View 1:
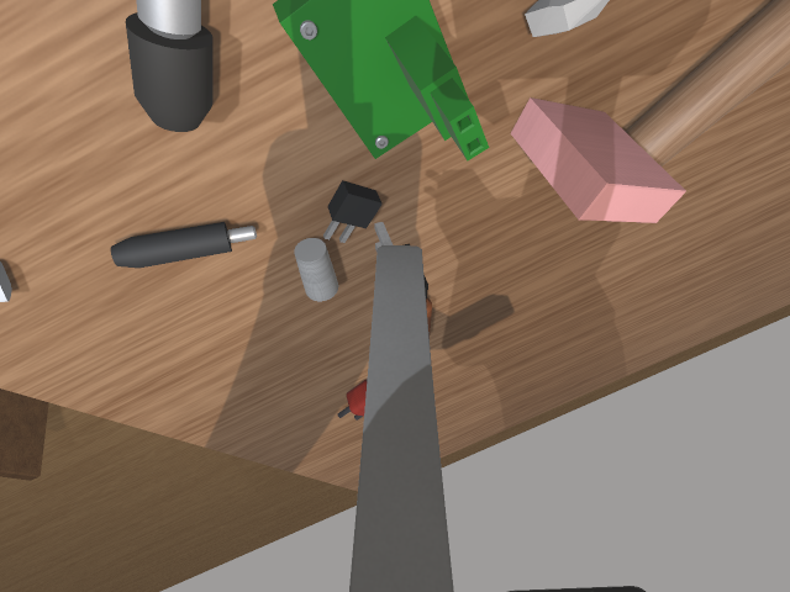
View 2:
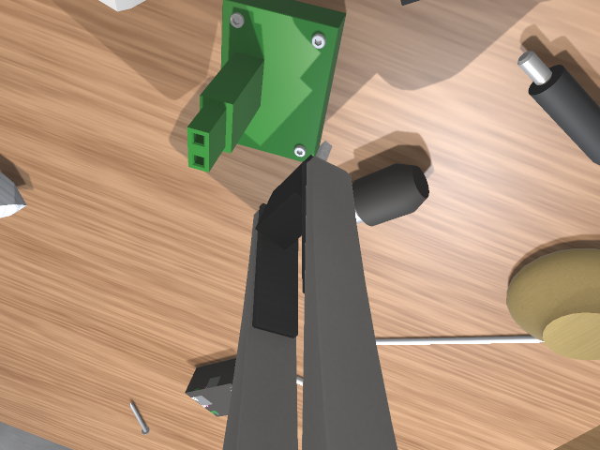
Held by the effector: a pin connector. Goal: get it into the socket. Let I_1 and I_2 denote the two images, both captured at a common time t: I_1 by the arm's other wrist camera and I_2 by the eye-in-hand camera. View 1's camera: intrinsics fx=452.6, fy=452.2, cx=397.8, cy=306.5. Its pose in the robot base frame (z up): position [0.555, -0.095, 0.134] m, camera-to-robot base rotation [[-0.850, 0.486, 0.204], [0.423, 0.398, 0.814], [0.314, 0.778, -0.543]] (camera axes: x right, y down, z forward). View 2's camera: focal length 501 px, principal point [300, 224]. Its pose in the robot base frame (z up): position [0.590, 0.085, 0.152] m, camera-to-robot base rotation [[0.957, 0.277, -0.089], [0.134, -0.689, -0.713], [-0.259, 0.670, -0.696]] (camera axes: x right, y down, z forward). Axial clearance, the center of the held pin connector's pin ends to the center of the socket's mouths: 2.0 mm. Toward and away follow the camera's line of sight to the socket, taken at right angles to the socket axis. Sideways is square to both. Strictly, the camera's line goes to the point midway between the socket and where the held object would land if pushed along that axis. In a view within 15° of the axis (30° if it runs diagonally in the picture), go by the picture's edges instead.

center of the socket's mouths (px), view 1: [470, 135]
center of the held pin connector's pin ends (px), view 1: [378, 235]
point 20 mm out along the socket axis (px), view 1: [504, 184]
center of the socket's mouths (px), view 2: [198, 150]
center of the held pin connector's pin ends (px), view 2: [317, 154]
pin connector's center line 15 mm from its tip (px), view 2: [303, 189]
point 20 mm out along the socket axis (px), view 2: [168, 193]
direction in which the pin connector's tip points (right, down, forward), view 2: [0.26, -0.67, 0.70]
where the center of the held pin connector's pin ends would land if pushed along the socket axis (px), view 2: [318, 150]
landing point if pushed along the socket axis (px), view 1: [376, 230]
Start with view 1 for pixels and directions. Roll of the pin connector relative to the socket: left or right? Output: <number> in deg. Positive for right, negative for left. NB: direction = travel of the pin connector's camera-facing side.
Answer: 28.1
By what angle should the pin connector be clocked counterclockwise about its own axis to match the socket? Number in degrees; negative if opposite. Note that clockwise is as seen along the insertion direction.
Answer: 28.1
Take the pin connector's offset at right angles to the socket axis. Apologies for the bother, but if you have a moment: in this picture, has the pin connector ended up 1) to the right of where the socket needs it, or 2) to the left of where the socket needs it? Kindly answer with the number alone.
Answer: 2
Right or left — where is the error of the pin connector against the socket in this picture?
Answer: Left
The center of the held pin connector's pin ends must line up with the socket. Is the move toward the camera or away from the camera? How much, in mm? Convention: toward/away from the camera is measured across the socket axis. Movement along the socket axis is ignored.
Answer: 13 mm toward
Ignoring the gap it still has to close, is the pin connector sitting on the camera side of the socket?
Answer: No
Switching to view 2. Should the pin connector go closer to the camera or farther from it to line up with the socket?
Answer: Farther
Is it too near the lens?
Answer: Yes
